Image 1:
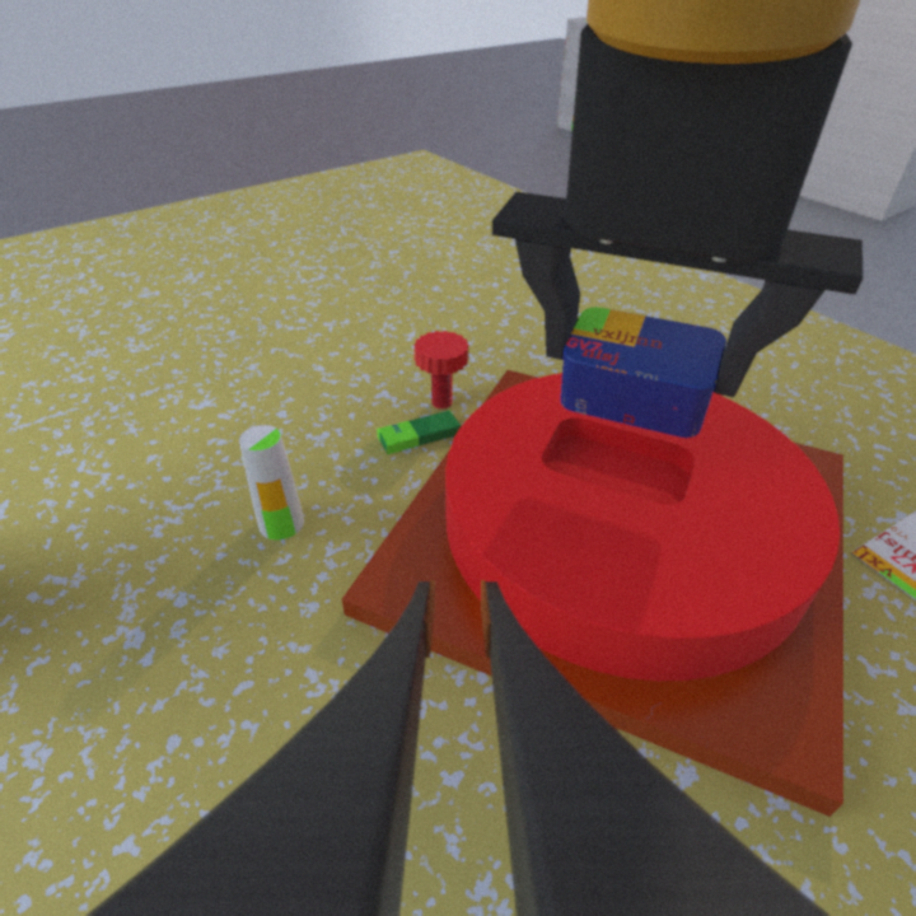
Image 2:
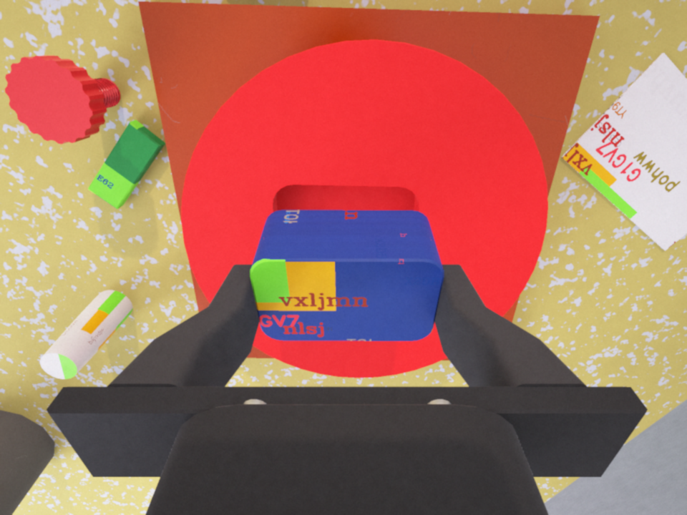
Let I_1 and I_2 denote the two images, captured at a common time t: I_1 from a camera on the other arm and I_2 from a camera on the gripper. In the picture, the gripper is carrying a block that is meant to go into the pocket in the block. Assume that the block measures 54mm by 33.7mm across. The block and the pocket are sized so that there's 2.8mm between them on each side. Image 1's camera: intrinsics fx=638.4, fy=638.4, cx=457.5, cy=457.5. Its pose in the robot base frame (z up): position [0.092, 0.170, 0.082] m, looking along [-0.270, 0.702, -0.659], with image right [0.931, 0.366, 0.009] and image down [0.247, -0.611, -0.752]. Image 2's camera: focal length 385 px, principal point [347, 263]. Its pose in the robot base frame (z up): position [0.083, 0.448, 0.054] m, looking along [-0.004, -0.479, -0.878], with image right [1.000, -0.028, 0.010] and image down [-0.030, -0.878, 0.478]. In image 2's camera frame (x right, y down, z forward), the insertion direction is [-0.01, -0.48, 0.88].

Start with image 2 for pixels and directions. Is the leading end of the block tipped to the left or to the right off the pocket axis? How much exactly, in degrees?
1 degree right
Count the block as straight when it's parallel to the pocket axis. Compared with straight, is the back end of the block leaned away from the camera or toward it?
Away from the camera
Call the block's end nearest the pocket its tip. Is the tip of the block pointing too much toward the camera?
Yes
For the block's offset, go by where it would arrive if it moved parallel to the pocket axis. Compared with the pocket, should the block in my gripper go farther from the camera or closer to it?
It should go farther from the camera.
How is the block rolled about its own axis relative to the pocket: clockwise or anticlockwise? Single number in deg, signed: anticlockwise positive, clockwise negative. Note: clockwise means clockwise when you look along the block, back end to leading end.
1
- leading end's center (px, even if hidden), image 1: [634, 395]
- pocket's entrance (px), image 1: [618, 457]
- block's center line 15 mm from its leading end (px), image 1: [640, 367]
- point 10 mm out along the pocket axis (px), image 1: [622, 439]
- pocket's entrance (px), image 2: [345, 231]
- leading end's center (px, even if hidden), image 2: [347, 251]
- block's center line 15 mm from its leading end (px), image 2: [347, 279]
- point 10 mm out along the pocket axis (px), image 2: [345, 241]
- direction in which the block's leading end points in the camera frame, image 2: [0.00, -0.63, 0.78]
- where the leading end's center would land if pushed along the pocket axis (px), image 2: [346, 219]
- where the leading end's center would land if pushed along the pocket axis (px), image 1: [621, 450]
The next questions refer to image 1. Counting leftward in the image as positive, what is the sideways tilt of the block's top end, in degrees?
2°
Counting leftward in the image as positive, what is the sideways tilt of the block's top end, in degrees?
2°
